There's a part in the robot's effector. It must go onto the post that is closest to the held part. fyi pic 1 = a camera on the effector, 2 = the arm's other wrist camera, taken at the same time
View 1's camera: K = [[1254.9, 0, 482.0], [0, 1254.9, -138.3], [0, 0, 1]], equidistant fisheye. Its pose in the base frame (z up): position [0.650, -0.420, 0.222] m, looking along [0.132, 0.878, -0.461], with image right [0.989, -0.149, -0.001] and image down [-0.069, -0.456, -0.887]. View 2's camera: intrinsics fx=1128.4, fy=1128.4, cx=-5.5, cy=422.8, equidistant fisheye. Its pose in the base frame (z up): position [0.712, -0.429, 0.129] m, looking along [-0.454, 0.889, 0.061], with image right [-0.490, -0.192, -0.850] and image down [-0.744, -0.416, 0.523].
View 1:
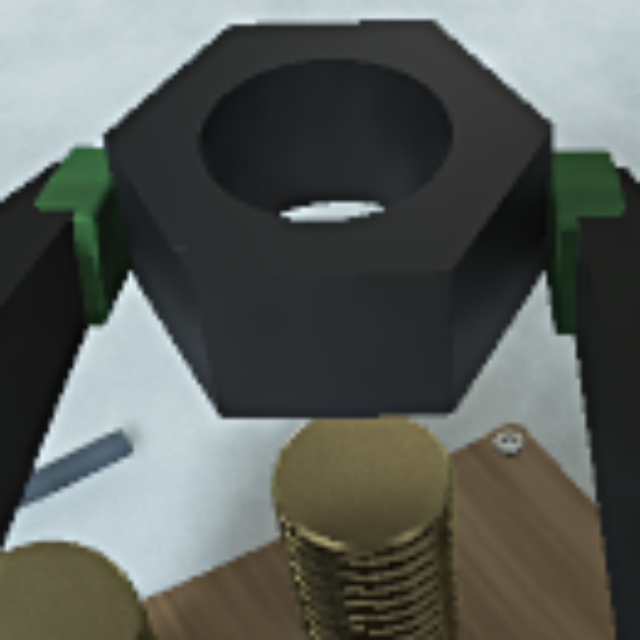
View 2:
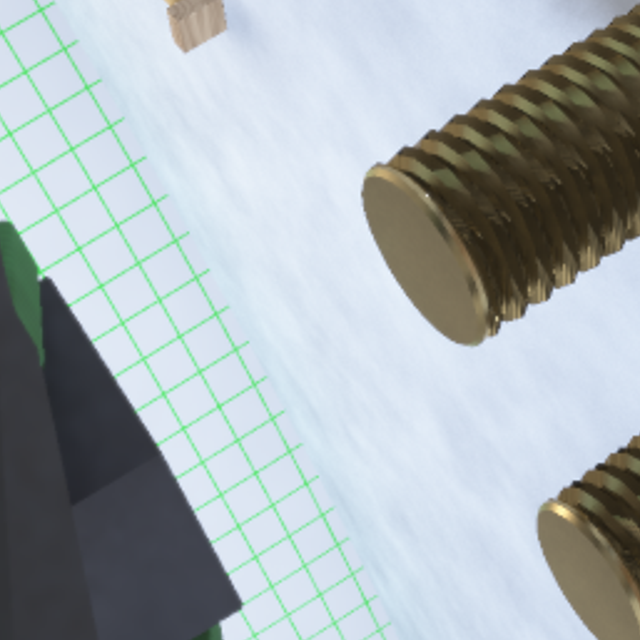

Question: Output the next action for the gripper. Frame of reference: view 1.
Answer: It's lined up and straight, so guide it straight on.
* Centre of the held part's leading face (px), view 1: (338, 279)
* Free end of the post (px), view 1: (361, 473)
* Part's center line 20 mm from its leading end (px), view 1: (325, 136)
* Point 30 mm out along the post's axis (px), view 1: (343, 321)
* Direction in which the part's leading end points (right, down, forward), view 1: [-0.01, 0.89, 0.45]
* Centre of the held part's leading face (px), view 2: (140, 436)
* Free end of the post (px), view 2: (417, 261)
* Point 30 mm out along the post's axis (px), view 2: (194, 401)
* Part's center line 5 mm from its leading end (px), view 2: (100, 459)
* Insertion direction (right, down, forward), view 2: [0.85, -0.52, -0.06]
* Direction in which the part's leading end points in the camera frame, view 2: [0.86, -0.51, -0.06]
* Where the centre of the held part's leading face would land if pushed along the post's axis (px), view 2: (418, 261)
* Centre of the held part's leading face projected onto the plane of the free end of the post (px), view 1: (361, 474)
